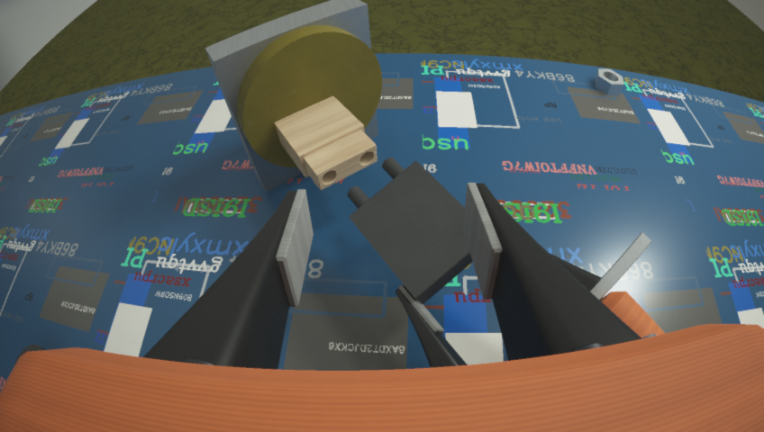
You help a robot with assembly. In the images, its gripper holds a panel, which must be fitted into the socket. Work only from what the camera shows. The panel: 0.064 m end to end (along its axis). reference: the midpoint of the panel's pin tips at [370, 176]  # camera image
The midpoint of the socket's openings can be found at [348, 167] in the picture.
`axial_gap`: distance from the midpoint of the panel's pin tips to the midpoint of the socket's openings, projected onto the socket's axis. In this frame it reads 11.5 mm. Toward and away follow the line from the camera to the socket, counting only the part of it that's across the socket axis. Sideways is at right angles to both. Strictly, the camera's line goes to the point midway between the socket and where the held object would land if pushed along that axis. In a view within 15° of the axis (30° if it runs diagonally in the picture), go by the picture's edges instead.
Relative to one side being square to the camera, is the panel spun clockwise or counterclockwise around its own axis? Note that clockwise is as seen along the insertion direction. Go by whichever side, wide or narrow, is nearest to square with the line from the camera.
Clockwise
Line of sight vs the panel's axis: 55 degrees
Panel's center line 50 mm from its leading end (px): [434, 247]
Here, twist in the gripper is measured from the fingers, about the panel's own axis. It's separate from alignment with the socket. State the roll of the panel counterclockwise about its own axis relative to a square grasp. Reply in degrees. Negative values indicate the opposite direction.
-5
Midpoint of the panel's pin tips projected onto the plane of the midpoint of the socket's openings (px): [358, 163]
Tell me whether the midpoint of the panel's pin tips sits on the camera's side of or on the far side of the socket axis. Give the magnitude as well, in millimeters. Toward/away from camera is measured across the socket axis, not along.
Far side, 3 mm
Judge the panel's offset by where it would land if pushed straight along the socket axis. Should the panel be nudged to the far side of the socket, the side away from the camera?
No
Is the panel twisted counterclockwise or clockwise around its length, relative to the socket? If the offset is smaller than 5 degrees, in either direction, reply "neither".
Counterclockwise
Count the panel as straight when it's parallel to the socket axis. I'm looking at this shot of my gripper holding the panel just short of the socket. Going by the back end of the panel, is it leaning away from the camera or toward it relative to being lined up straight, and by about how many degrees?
Away from the camera, 2°
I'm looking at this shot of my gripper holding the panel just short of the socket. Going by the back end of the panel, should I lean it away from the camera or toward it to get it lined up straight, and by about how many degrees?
Toward the camera, 2°
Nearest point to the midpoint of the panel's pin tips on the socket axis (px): [360, 181]
